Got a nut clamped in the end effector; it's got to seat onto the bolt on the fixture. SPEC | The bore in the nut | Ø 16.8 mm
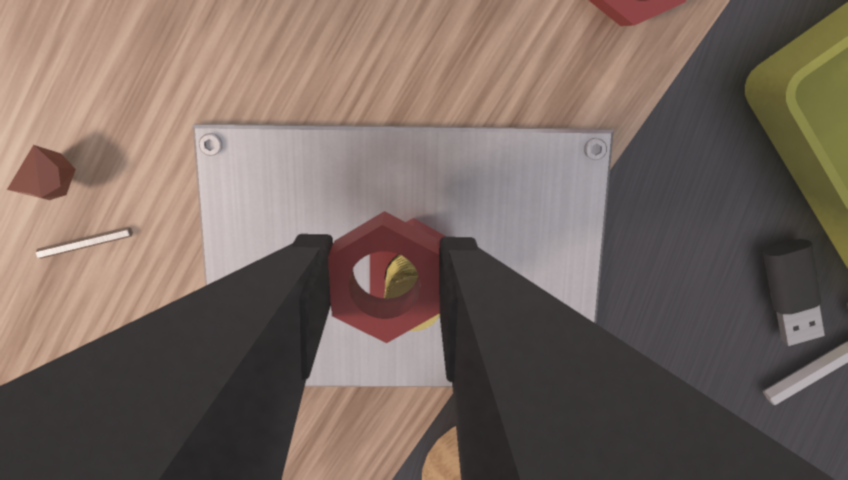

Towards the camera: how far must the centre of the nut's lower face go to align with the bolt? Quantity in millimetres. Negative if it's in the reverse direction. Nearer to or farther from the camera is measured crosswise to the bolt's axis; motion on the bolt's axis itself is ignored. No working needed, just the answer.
-11
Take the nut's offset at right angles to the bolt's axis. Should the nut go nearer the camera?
No
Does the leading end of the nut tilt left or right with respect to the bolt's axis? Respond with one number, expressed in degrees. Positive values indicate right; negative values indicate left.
0
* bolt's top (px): [413, 304]
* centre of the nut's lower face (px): [386, 267]
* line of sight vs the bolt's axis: 22°
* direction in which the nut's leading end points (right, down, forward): [-0.02, -0.28, 0.96]
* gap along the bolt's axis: 4 mm
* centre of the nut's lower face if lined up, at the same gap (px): [413, 310]
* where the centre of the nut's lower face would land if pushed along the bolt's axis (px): [386, 262]
